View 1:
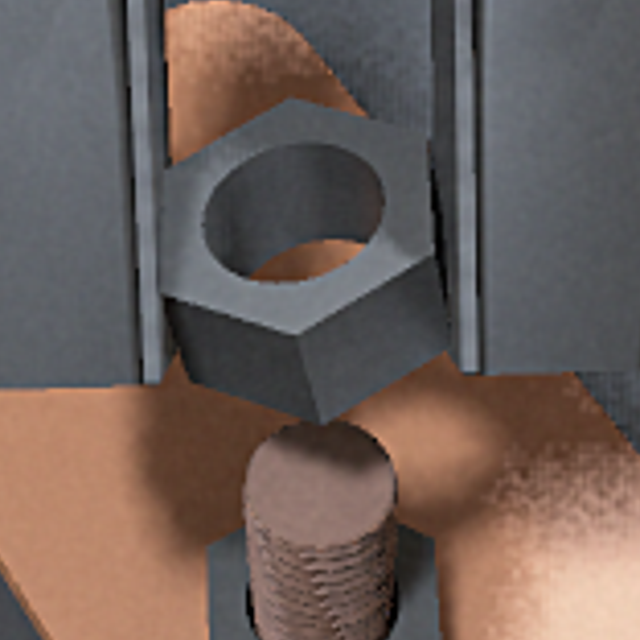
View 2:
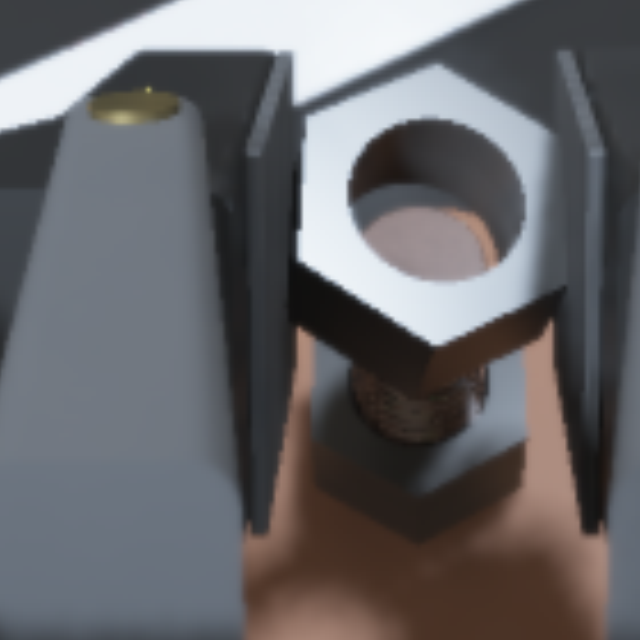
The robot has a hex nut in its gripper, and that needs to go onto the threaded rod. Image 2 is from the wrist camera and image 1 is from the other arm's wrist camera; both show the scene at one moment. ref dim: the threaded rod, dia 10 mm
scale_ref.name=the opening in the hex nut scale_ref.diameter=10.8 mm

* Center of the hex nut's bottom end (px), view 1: [319, 307]
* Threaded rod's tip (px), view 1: [320, 479]
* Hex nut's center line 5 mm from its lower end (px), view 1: [304, 252]
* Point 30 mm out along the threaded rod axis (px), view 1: [314, 180]
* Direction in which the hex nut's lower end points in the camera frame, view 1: [0.18, 0.55, 0.82]
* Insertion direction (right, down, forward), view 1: [0.01, 0.47, 0.88]
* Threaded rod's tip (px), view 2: [418, 264]
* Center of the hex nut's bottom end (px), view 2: [413, 260]
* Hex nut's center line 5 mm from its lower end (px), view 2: [427, 224]
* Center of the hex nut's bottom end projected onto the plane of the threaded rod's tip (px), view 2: [414, 342]
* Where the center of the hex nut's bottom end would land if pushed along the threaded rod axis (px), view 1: [321, 399]
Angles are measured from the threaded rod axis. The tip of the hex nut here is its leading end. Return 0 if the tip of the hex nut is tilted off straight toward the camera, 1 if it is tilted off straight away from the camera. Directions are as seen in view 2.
1
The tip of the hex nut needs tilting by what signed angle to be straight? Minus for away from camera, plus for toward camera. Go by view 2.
+6.0°
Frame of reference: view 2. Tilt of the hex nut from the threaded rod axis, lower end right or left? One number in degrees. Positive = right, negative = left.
-9.6
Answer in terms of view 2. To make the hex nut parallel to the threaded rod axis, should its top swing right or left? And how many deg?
Left, 9.6°
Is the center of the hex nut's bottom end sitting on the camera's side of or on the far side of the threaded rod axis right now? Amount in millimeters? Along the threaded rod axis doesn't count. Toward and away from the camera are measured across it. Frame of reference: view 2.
Camera's side, 6.0 mm
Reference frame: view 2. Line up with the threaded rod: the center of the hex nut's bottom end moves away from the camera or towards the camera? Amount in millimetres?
Away, 6.0 mm
